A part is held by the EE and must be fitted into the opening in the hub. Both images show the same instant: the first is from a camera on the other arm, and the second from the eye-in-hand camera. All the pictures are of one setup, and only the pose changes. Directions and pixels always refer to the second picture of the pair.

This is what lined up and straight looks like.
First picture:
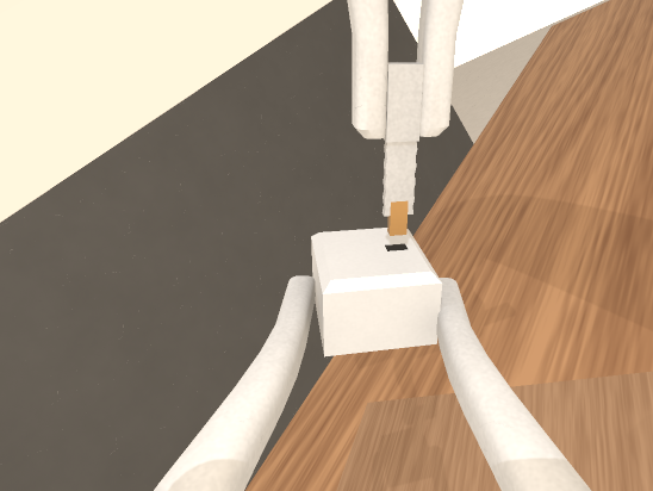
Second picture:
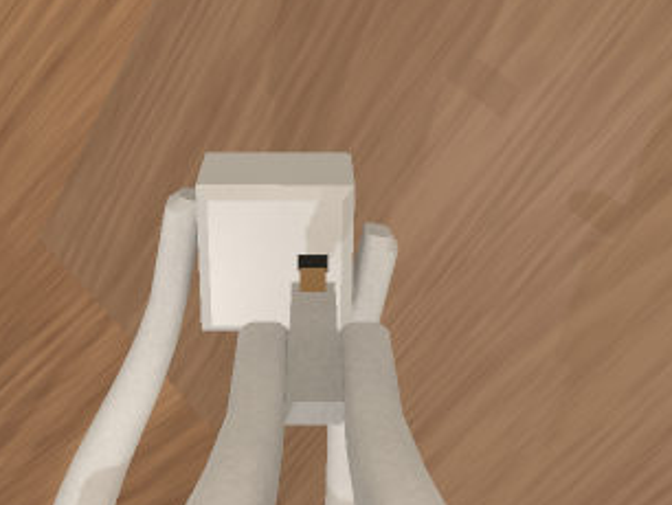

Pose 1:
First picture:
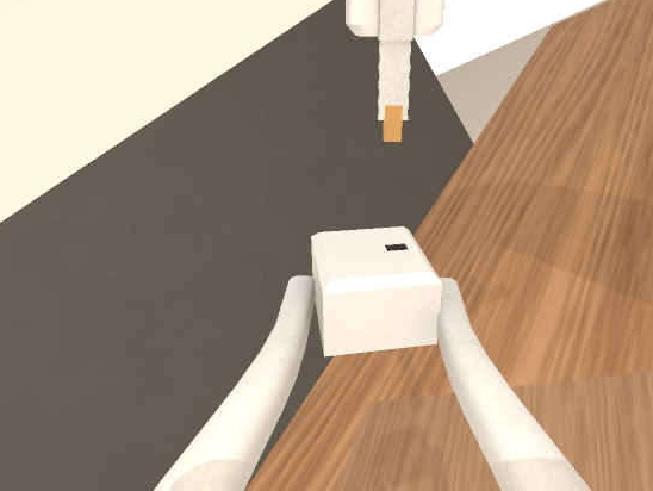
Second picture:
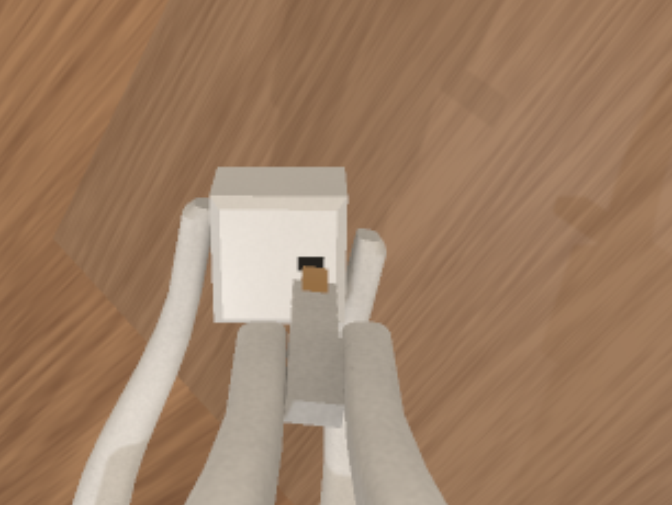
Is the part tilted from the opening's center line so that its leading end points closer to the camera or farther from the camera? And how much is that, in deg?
0.0°

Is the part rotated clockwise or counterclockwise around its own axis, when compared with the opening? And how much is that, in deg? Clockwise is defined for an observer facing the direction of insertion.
6.5° clockwise

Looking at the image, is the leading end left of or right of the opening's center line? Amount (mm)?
0.5 mm right

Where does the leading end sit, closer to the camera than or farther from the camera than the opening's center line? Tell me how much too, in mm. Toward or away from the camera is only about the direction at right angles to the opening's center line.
8.6 mm closer

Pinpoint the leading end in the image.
(314, 273)

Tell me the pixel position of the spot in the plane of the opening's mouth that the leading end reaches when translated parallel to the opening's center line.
(314, 216)

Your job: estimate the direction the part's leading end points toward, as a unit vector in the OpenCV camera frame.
[0.00, -0.37, 0.93]
